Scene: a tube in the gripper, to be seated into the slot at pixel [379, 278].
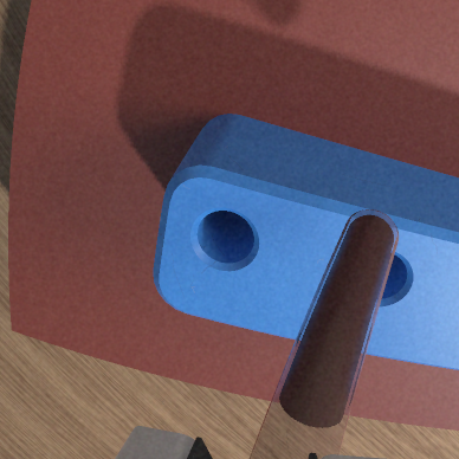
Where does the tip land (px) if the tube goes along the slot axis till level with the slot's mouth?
(370, 210)
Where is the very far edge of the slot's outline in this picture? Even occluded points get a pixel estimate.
(382, 302)
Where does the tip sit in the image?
(372, 230)
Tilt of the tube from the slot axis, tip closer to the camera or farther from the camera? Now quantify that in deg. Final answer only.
Closer, 4 deg
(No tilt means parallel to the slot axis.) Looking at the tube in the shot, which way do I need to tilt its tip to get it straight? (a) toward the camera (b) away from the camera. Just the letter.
b
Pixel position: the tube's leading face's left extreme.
(348, 230)
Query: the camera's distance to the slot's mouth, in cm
13.0 cm
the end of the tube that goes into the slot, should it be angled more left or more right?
left
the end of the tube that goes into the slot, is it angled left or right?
right
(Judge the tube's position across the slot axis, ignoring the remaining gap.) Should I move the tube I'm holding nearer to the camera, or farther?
I should move it farther.
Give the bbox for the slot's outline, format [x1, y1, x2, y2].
[351, 254, 407, 302]
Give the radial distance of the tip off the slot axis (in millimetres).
16.1 mm
